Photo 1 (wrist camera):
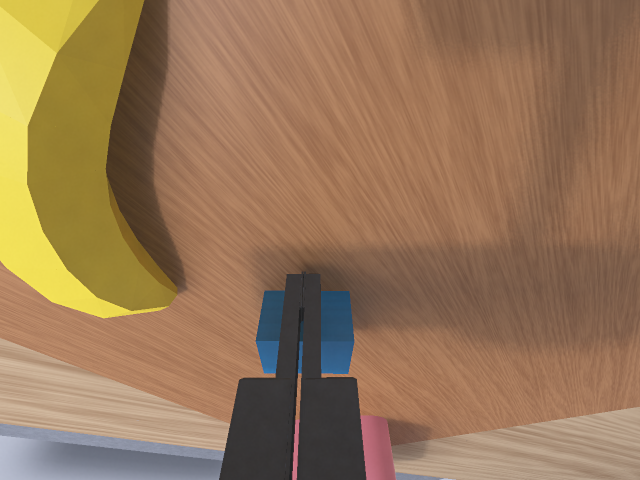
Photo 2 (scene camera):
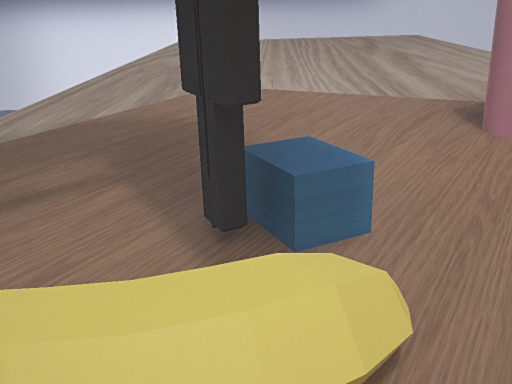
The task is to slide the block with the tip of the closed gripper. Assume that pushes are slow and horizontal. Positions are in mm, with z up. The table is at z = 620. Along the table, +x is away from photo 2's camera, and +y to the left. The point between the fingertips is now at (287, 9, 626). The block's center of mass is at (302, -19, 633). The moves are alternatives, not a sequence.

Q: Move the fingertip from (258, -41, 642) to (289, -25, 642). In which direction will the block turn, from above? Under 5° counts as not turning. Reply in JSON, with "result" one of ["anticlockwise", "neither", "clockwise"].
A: {"result": "neither"}

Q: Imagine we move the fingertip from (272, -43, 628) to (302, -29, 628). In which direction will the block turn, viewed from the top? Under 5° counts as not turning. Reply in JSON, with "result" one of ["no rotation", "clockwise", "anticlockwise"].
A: {"result": "anticlockwise"}

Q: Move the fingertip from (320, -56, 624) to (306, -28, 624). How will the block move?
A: It slides along with almost no turn.
